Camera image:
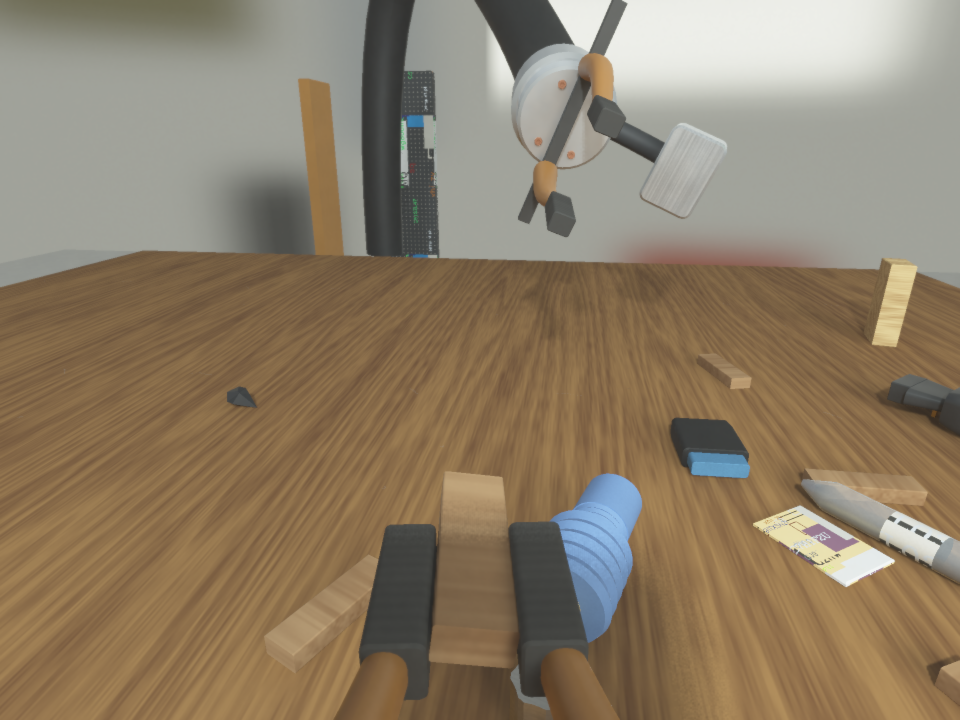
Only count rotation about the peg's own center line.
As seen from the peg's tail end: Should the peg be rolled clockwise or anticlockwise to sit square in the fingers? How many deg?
8° anticlockwise
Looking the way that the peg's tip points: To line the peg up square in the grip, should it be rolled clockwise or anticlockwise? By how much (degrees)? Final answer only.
8° anticlockwise
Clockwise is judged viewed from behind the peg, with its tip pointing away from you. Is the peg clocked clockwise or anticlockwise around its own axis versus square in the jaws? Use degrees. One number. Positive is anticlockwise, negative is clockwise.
-8
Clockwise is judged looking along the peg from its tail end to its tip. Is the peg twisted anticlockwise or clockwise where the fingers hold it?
clockwise
